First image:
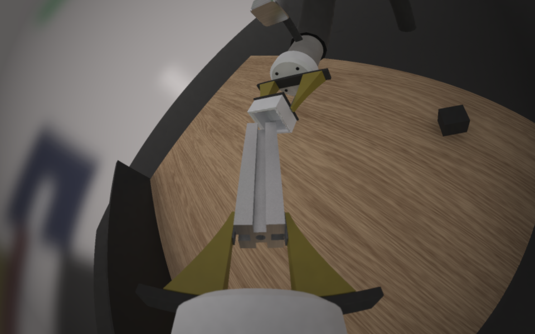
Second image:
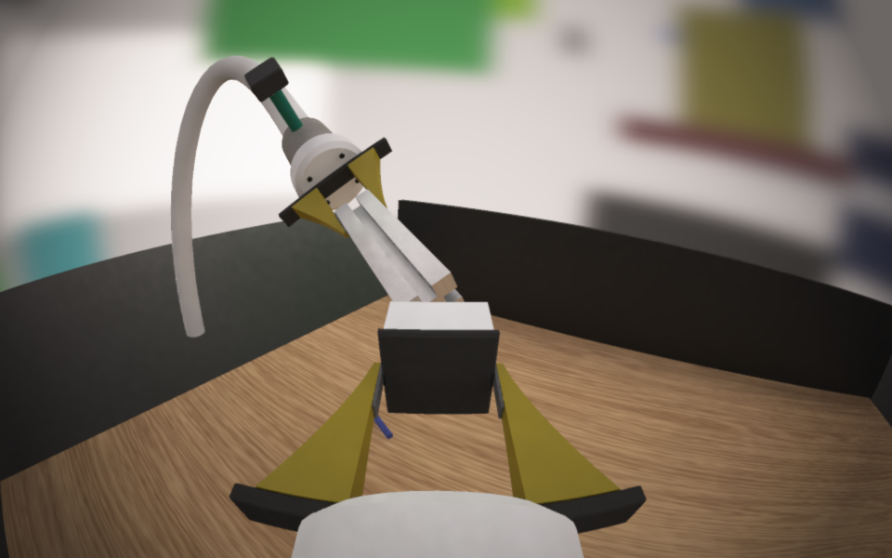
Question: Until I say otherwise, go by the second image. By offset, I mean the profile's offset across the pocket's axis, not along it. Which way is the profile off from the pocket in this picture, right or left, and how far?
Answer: Left, 1.7 mm
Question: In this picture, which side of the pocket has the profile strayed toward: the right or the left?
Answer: It has strayed toward the left.
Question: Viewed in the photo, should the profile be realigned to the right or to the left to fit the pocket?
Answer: Right
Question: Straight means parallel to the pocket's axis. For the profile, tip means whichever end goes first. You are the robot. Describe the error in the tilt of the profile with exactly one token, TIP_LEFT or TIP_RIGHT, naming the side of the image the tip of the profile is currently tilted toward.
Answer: TIP_RIGHT
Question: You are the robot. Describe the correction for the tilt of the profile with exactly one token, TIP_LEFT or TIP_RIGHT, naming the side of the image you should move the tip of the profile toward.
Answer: TIP_LEFT
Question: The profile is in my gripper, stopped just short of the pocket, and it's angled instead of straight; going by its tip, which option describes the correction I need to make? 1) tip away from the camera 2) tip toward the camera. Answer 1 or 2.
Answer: 2
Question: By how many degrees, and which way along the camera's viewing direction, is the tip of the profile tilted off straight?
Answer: 9° away from the camera
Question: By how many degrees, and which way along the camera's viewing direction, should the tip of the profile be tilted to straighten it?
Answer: 9° toward the camera
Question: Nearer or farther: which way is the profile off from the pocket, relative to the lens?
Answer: Nearer
